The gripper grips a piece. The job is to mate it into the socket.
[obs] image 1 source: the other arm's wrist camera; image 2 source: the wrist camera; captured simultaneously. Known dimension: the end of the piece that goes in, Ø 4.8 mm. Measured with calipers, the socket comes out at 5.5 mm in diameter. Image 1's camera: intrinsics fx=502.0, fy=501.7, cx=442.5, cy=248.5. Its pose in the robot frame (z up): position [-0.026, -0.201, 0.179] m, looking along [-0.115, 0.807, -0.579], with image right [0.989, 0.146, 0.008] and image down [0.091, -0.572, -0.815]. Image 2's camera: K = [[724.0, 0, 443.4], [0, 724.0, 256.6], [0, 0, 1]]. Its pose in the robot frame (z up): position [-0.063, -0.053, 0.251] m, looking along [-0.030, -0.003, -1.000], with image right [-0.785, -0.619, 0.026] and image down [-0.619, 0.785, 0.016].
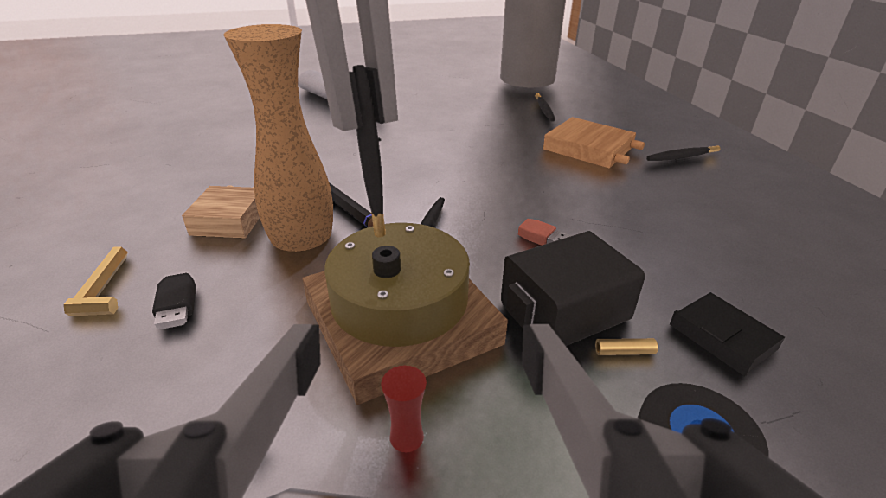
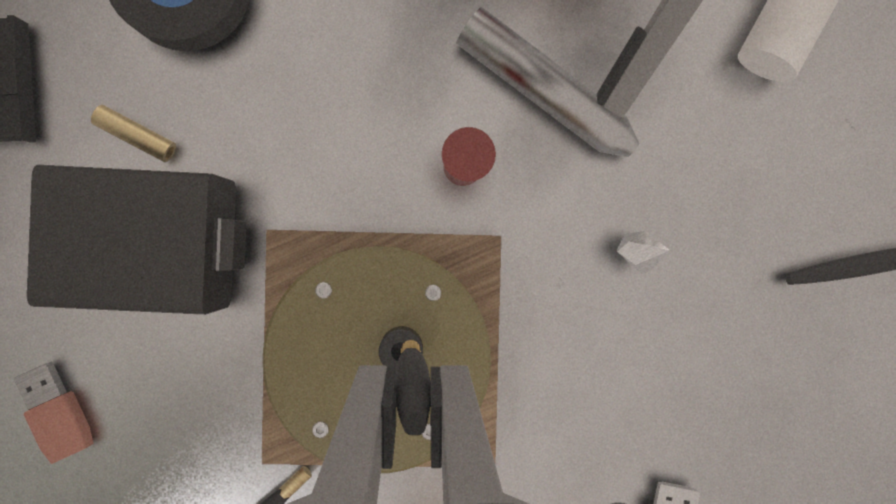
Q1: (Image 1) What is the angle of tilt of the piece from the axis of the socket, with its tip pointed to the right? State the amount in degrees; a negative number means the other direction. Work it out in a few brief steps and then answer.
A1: Tip at (380, 234)
50 mm back along its center line: (365, 119)
If it were straight, that would be at (371, 120)
The difference has a component of 5.8 px to the left
At about 2.75 px/mm, that's 5.8 / 2.75 = 2.1 mm
Its back end leans asin(2.1 / 50) = 2° that way, so its tip points to the right
So: 2
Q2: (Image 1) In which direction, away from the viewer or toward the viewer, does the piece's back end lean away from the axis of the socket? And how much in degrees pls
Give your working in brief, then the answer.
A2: If it were straight, the piece would be seen about 56° from end-on
It's seen about 58° from end-on
Its back end leans 58 - 56 = 2° away from the viewer, so its tip points toward the viewer
So: 2° away
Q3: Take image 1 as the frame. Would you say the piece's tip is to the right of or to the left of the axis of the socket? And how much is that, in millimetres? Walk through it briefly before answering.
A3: Tip at (380, 234), socket at (385, 253)
Gap along the axis ≈ 12.5 mm
Pushed straight in, it lands at (381, 258)
Its miss has a component of 4.3 px to the left
Scale that way ≈ 2.28 px/mm
Offset = 4.3 / 2.28 = 1.9 mm
So: 1.9 mm left
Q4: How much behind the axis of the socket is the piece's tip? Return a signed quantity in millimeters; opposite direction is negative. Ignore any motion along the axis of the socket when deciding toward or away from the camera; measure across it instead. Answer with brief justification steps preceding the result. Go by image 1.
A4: Tip at (380, 234), socket at (385, 253)
Gap along the axis ≈ 12.5 mm
Pushed straight in, it lands at (381, 258)
Its miss has a component of 4.7 px toward the viewer
Scale that way ≈ 1.33 px/mm
Offset = 4.7 / 1.33 = 3.5 mm
So: -3.5
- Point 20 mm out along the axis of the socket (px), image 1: (383, 214)
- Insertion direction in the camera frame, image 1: [-0.01, 0.82, 0.58]
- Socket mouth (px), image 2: (400, 351)
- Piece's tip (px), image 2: (410, 349)
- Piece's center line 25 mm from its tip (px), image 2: (411, 368)
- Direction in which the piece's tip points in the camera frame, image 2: [-0.06, -0.06, 1.00]
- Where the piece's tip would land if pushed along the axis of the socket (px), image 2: (411, 342)
